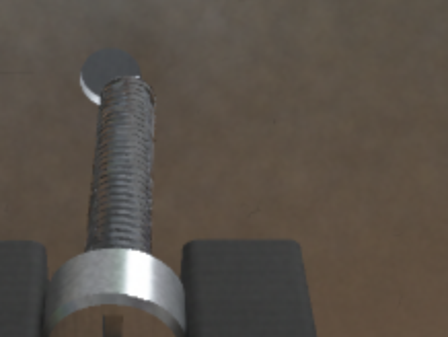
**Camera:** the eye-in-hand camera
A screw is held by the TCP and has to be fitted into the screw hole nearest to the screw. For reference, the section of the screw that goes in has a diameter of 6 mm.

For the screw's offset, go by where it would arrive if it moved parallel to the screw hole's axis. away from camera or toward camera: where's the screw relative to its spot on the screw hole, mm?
toward camera, 1 mm

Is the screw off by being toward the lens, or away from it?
Toward the lens, 1 mm.

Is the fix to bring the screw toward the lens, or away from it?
Away from the lens, 1 mm.

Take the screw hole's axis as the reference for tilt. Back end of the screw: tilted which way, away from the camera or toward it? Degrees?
Away from the camera, 12.2°

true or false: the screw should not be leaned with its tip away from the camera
false

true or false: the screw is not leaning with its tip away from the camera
true

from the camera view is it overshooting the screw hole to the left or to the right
to the right

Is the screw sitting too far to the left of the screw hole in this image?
No

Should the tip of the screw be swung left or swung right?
It should be swung left.

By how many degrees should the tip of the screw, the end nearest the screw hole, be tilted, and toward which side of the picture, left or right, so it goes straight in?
1.7° to the left

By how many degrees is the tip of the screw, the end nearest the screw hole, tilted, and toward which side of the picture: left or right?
1.7° to the right
